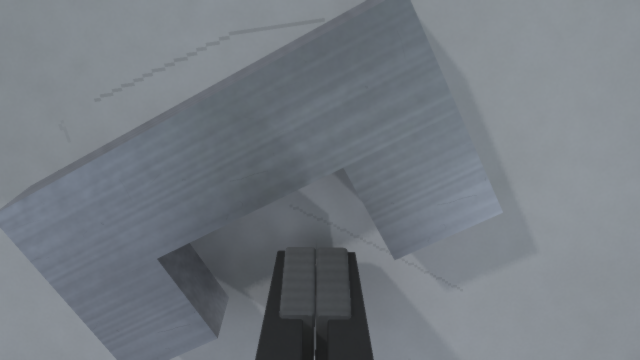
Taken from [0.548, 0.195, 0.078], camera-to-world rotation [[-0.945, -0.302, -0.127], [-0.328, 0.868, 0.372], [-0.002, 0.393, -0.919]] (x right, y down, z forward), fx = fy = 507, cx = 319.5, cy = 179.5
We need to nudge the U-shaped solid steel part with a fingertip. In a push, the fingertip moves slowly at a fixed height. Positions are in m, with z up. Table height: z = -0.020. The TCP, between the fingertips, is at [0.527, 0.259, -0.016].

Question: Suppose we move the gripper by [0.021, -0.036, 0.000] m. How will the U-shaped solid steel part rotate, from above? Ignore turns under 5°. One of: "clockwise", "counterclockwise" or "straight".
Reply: counterclockwise

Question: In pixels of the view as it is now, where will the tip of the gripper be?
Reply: [272, 113]
